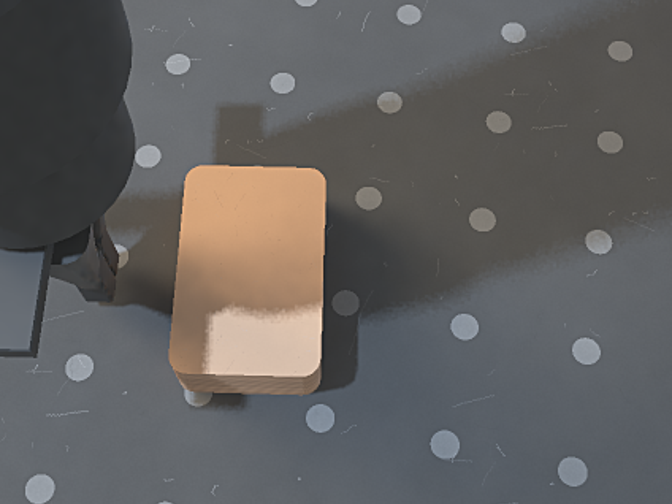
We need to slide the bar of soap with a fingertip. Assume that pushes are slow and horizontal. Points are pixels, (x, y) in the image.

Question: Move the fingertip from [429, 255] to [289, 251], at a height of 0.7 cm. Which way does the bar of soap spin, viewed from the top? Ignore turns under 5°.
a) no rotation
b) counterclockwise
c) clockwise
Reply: b
